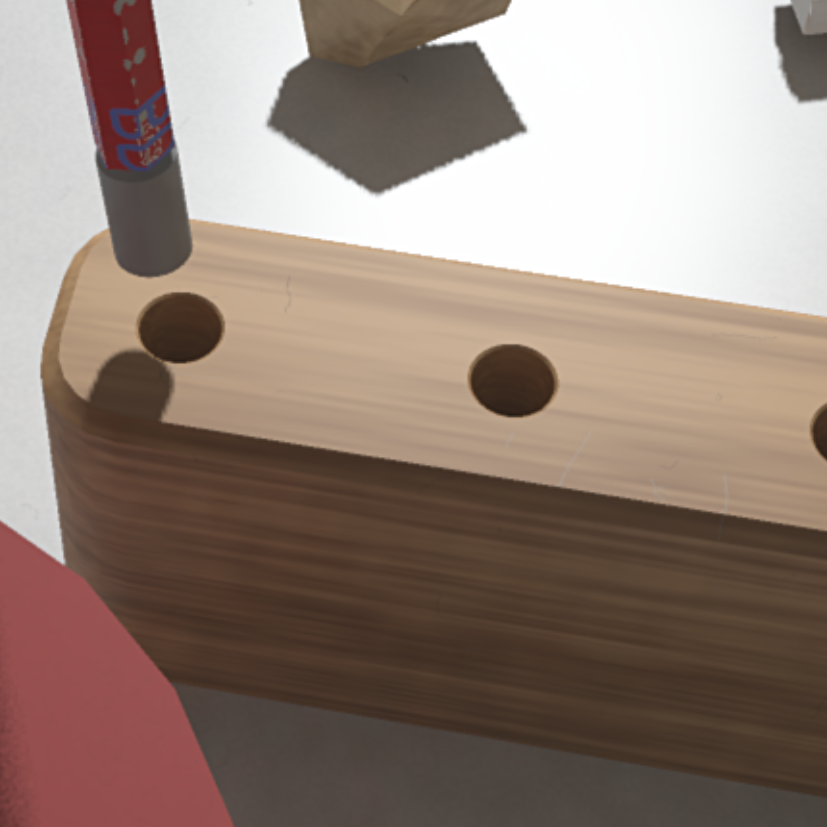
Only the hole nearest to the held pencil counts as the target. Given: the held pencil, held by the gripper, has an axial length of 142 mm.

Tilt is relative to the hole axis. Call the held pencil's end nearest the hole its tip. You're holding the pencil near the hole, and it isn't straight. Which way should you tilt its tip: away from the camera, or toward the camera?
away
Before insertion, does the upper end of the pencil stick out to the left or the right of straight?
left
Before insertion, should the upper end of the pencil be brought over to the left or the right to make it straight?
right
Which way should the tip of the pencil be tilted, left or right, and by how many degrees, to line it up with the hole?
Left, 5 degrees
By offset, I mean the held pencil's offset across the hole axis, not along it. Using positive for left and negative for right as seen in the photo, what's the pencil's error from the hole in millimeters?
+2.1 mm
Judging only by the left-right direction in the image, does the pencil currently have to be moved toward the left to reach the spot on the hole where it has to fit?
No
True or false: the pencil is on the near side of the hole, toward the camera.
False
